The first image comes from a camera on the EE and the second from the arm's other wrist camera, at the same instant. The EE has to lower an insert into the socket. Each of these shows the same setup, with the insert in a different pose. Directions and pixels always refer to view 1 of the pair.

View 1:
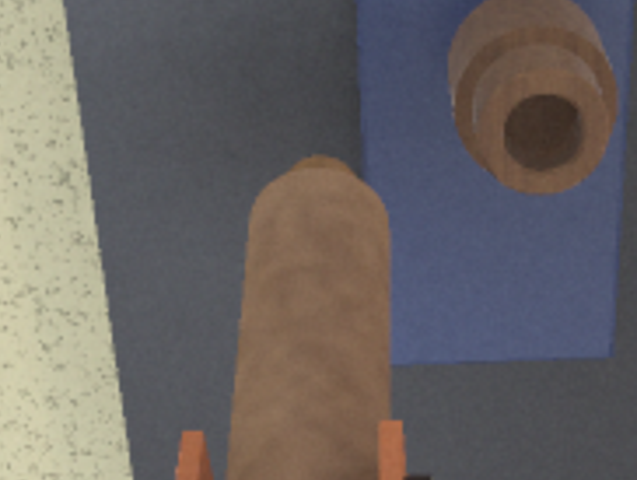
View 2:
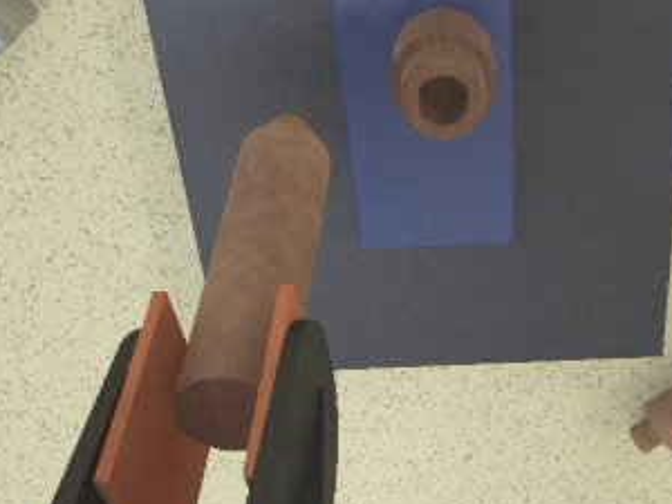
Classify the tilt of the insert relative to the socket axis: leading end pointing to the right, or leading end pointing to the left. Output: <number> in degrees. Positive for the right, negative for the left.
2.9
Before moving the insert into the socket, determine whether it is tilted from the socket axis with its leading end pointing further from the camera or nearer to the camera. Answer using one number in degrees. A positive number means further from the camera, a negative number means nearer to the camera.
-10.2
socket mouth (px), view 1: (543, 134)

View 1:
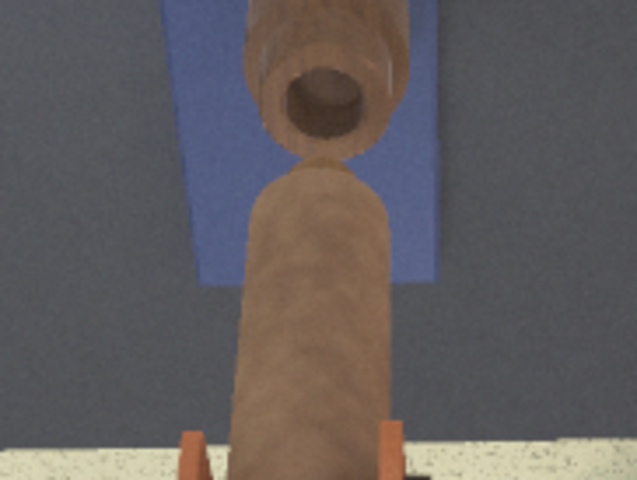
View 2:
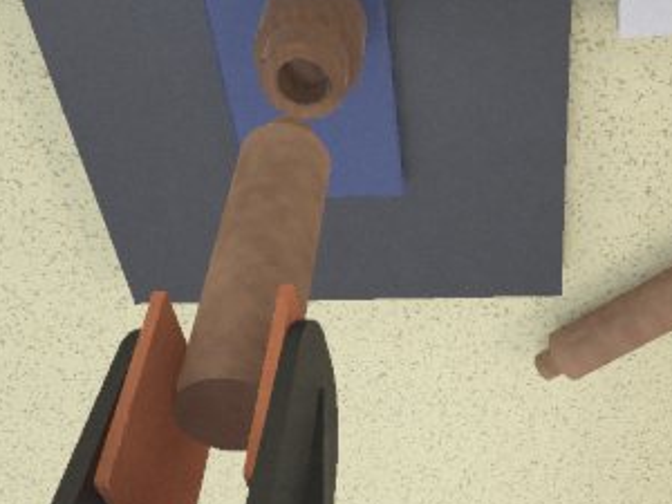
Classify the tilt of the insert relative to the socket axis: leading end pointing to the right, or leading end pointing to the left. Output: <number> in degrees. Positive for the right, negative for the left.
0.0
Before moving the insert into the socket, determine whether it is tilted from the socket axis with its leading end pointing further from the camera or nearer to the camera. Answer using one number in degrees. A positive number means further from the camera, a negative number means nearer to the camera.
0.0
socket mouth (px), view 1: (324, 106)
